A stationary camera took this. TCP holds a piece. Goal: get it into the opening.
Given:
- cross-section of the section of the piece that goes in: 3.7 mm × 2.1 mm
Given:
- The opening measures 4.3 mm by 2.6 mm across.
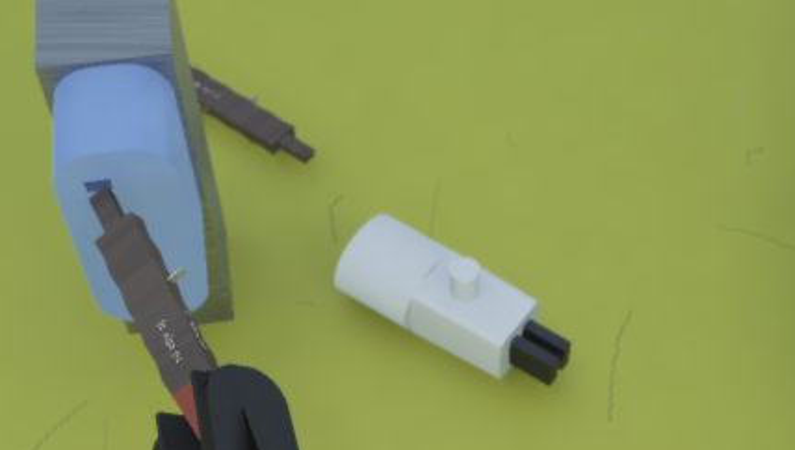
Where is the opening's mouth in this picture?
[98, 186]
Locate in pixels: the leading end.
[100, 194]
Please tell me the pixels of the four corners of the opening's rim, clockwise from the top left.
[84, 183], [109, 179], [113, 190], [87, 193]
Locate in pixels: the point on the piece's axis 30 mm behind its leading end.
[166, 324]
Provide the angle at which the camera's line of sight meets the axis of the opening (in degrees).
48°
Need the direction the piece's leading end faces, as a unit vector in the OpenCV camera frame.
[-0.49, -0.74, 0.46]
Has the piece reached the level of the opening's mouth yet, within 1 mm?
yes
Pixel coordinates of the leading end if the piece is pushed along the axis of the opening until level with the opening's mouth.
[100, 190]
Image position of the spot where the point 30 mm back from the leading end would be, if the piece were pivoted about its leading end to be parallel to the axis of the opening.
[103, 337]
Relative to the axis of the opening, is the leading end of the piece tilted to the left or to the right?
left
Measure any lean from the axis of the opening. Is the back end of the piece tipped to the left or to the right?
right
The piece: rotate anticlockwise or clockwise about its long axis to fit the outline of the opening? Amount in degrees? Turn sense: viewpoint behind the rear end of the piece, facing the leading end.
Unclear from this view: probably between 34° clockwise and 4° clockwise. A closer look or another angle would help.
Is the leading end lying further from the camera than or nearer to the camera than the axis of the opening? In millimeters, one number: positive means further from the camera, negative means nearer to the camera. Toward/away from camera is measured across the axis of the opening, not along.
1.1
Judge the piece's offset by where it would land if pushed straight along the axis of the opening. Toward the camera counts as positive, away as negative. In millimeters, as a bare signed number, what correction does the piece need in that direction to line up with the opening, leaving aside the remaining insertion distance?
1.1
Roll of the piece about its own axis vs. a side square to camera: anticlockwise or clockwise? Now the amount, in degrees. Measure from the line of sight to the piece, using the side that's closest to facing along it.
Unclear from this view: probably between 1° clockwise and 28° anticlockwise. I'd look again from closer, or from another side.
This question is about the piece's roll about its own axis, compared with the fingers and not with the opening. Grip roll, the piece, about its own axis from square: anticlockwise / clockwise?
clockwise
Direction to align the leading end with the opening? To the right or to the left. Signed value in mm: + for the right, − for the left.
-0.2
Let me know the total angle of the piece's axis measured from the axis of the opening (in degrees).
19°
